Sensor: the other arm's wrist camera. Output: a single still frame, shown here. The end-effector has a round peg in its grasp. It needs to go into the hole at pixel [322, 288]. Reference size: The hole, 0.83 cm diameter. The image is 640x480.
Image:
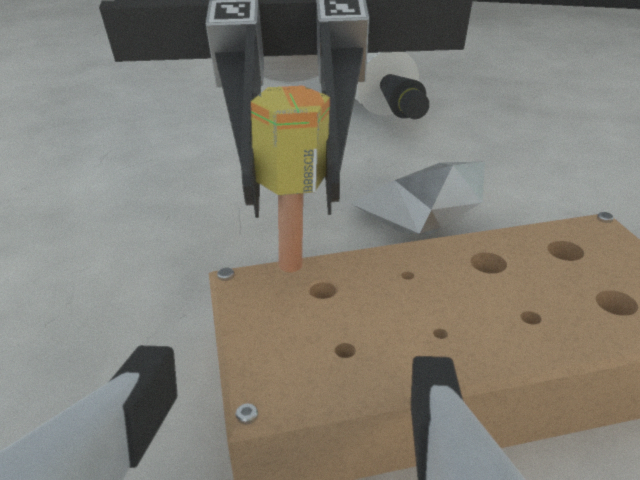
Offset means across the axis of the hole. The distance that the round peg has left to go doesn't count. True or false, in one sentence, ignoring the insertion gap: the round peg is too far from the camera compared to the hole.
True, it is too far from the camera.
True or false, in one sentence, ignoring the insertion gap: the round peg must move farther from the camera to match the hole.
False, it must not move farther from the camera.
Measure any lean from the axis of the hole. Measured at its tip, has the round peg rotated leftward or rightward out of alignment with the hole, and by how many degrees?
Leftward, 3°
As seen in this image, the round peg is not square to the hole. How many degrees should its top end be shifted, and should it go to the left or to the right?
3 degrees, to the left
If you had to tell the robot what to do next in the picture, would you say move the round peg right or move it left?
I'd say move it right.
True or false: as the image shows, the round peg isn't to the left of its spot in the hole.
False
